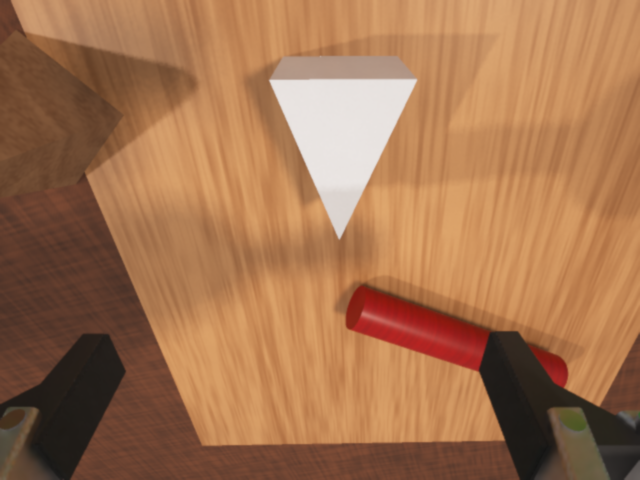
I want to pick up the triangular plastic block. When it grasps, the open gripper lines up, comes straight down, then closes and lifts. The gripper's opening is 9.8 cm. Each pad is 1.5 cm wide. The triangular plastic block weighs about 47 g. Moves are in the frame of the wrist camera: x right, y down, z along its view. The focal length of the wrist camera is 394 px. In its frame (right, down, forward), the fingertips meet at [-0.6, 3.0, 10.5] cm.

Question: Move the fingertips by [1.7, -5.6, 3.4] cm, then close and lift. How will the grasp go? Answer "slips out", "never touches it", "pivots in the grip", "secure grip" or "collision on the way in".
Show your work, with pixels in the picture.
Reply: Open fingertips: [213, 168] and [490, 163]
Their height above the table: 3.4 cm
Way in: clear.
The fingers overlap it by 0.8 cm from their tips.
Width at the pads: 2.4 cm
Once gripped, the pads press on it about 20° from head-on.
Weight: about 47 g
Center of mass: [340, 122], 1.2 cm horizontally from the middle of where it's gripped
The pads can hold that.
Answer: secure grip
